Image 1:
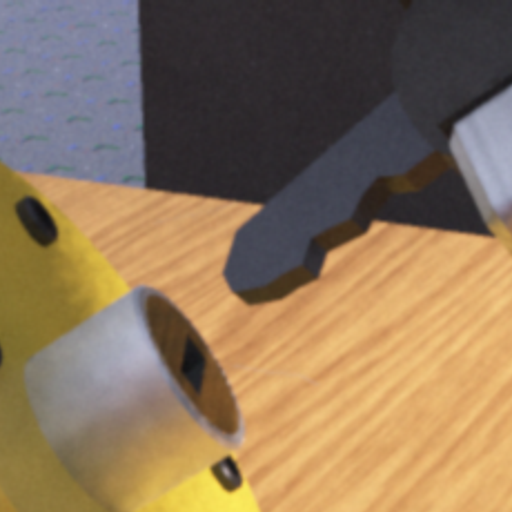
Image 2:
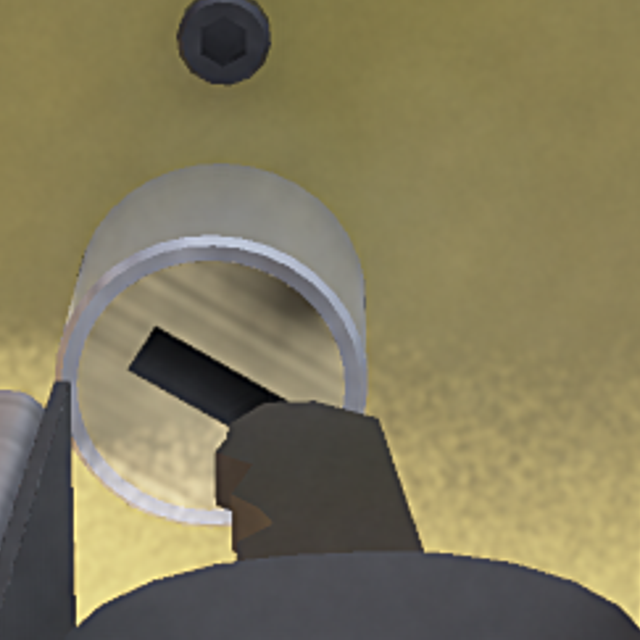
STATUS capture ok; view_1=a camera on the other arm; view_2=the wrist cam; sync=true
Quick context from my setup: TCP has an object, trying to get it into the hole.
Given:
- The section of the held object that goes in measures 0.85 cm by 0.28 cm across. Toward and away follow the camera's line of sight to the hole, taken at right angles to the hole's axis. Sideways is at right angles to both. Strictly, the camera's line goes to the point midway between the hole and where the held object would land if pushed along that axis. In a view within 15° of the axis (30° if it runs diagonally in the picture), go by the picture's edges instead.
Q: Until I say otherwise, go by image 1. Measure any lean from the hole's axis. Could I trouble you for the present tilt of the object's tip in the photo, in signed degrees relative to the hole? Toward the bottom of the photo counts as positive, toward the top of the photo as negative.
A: +7°
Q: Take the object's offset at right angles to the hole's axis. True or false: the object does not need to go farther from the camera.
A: True
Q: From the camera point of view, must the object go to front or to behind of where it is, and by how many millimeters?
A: To front, 2.7 mm
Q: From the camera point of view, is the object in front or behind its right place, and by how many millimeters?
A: Behind, 2.7 mm
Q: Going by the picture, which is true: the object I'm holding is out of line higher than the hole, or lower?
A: higher
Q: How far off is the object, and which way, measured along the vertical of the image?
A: 3.5 mm toward the top
